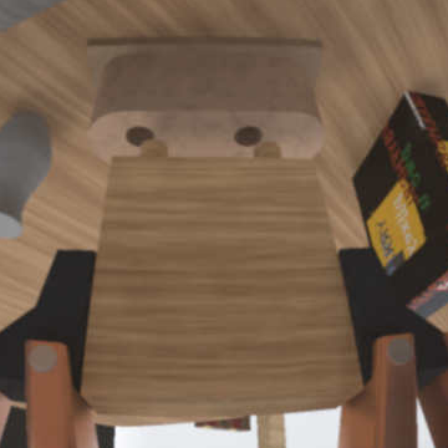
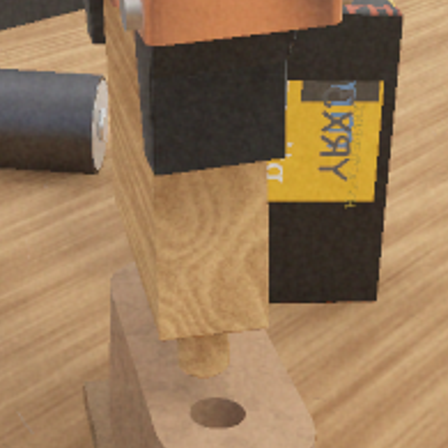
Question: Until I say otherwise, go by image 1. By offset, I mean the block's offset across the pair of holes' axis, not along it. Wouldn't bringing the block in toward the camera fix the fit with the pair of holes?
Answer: No

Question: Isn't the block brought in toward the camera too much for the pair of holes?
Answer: Yes

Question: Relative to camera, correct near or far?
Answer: Far

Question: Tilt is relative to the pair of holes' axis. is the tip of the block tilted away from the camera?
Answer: yes

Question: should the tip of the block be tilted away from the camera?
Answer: no

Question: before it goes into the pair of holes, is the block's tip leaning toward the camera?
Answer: no

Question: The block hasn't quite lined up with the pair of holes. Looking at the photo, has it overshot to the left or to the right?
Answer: It has overshot to the right.

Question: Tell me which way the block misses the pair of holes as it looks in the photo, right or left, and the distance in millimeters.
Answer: Right, 4.1 millimeters

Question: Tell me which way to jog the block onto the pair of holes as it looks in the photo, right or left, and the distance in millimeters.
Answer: Left, 4.1 millimeters
